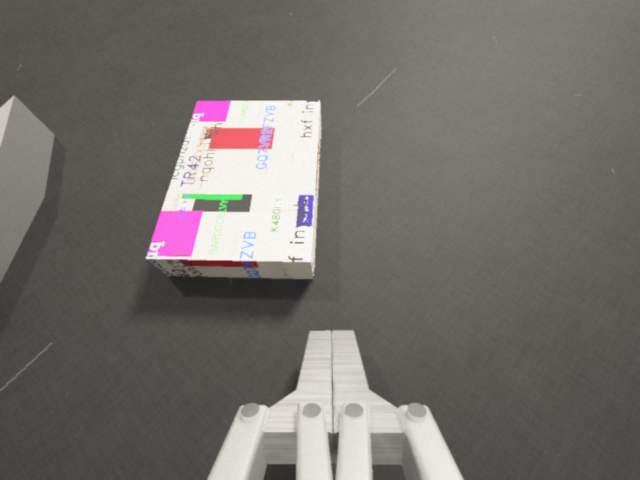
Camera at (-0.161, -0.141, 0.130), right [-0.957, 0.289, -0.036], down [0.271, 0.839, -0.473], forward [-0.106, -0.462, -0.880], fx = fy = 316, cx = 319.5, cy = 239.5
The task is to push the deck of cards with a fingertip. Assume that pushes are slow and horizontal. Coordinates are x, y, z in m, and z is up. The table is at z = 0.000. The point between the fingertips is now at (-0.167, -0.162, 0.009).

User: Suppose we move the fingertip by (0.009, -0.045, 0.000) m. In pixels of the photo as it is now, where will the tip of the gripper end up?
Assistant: (279, 246)

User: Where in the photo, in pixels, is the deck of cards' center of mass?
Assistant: (249, 181)

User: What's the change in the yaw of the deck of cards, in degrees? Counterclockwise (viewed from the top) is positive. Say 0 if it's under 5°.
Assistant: 0
